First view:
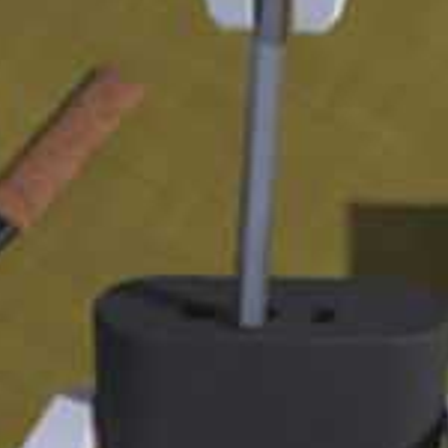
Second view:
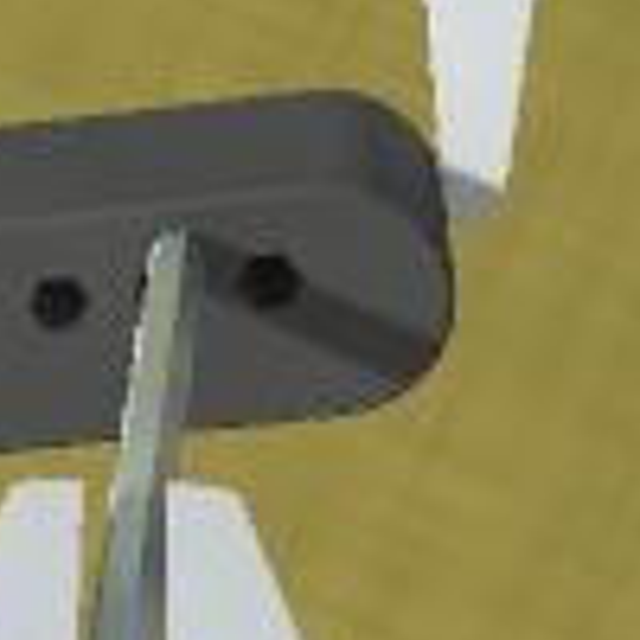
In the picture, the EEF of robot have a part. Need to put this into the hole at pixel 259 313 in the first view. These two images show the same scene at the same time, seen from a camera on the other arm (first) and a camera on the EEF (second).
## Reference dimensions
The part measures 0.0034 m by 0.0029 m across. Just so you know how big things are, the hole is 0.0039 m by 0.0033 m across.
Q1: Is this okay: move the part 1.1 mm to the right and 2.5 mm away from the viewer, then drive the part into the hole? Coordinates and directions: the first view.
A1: No. Swing the part's back end 3° to the left and 5° toward the viewer, pivoting on its tip. Roll it 5° clockwise, as seen from its back end. Then make that move, and slide it straight in.
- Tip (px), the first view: (247, 322)
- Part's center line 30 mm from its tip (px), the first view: (270, 13)
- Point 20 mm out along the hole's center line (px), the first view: (263, 120)
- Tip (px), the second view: (178, 253)
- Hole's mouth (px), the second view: (165, 293)
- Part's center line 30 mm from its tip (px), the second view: (136, 546)
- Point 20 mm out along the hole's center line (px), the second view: (152, 451)
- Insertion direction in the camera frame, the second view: [0.01, -0.45, 0.89]
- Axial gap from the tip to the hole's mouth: 0.2 mm
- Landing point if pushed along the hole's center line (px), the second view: (178, 251)
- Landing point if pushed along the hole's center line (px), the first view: (247, 324)
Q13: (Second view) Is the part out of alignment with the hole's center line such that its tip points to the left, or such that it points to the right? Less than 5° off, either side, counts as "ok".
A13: ok
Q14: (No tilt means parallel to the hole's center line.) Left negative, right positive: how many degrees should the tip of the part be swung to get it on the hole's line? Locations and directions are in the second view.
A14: -2°
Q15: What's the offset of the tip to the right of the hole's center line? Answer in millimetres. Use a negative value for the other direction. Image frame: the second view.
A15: 0.6
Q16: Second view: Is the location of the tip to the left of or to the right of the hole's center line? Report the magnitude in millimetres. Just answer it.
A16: Right, 0.6 mm
